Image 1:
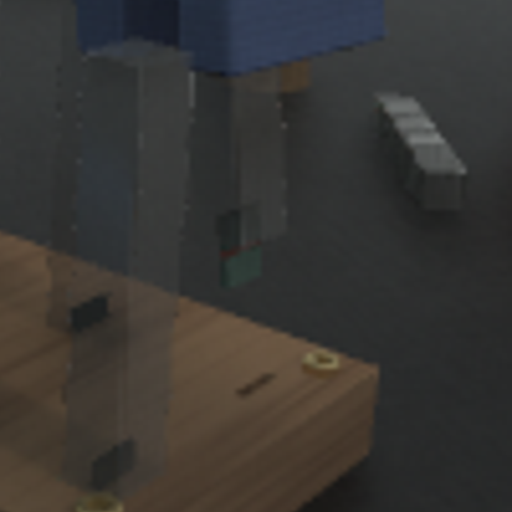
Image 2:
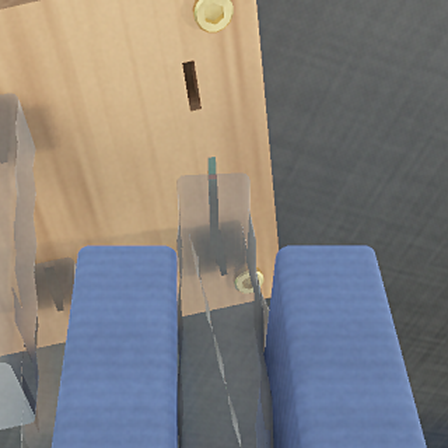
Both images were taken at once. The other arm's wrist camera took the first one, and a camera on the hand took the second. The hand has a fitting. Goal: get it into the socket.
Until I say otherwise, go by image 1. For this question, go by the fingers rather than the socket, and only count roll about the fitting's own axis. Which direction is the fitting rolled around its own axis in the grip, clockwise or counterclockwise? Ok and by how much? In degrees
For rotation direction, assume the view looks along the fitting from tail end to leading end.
3° counterclockwise
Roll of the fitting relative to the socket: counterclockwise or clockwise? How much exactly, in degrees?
6° clockwise
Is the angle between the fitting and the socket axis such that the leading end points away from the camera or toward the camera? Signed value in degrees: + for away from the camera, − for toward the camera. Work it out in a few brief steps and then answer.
Leading end at (242, 281)
20 mm back along its center line: (235, 118)
If it were straight, that would be at (256, 122)
The difference has a component of 3.5 px away from the camera
At about 2.63 px/mm, that's 3.5 / 2.63 = 1.3 mm
Its tail end leans asin(1.3 / 20) = 4° that way, so its leading end points toward the camera
=> -4
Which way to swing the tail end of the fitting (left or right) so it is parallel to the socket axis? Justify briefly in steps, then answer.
Leading end at (242, 281)
20 mm back along its center line: (235, 118)
If it were straight, that would be at (256, 122)
The difference has a component of 21.5 px left
At about 8.64 px/mm, that's 21.5 / 8.64 = 2.5 mm
Its tail end leans asin(2.5 / 20) = 7° that way, so its leading end points right
=> right
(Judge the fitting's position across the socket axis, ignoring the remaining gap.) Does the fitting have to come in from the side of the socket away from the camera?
No
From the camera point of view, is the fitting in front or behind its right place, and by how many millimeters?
In front, 3.3 mm
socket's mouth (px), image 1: (254, 385)
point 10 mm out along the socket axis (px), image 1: (261, 312)
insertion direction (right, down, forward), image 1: [-0.10, 0.95, 0.29]
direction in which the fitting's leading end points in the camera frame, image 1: [0.02, 0.97, 0.23]
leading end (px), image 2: (212, 178)
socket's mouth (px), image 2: (192, 86)
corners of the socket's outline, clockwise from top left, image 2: (182, 62), (194, 60), (201, 108), (190, 111)
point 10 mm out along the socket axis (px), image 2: (204, 124)
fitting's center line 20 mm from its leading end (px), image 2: (217, 289)
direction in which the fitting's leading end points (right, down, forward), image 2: [0.00, -0.74, 0.68]
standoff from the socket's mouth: 15.4 mm
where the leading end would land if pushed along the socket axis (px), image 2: (193, 116)
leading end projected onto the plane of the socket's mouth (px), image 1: (231, 396)
